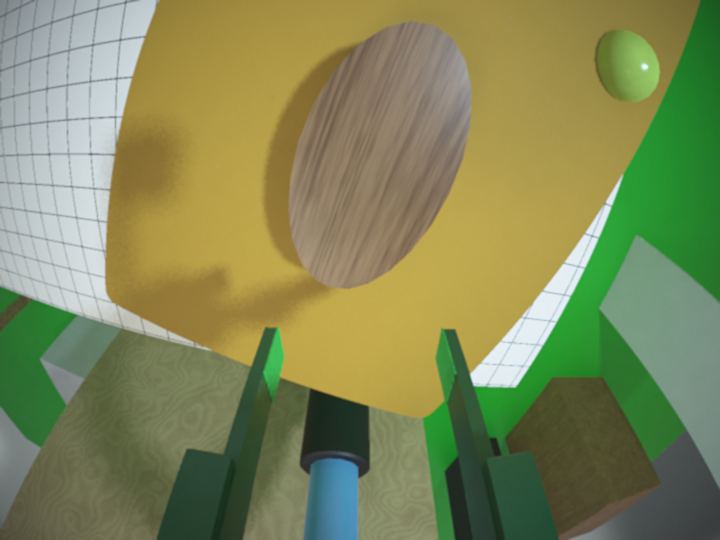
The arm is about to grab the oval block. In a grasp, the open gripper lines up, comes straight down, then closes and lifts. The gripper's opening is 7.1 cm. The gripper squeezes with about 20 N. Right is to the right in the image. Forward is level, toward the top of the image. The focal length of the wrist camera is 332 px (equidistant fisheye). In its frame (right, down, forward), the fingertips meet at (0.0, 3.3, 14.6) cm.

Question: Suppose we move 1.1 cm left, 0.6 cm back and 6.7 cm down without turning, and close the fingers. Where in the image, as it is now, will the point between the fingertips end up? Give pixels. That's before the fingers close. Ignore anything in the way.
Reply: (343, 277)

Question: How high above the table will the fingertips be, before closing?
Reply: 3.5 cm

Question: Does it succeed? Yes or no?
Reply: No
